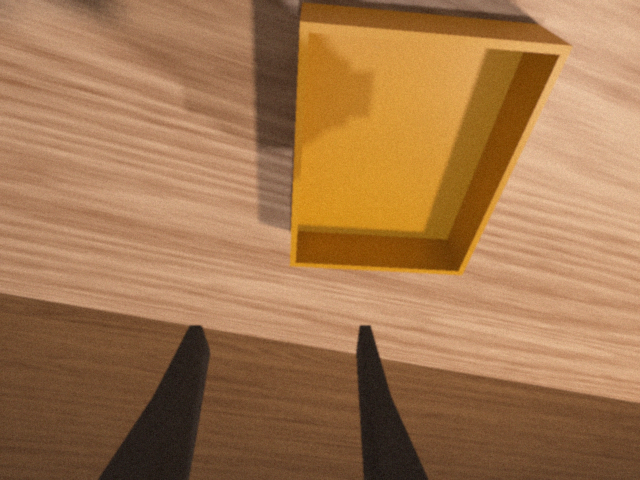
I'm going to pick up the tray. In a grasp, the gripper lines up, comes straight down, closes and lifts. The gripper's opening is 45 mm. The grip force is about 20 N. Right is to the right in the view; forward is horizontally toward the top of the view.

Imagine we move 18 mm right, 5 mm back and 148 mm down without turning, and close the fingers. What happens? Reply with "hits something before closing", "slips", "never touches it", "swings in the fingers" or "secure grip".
secure grip

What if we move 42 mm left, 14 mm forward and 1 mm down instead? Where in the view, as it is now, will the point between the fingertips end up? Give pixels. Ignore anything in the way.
(125, 307)

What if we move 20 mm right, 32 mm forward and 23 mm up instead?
(364, 345)
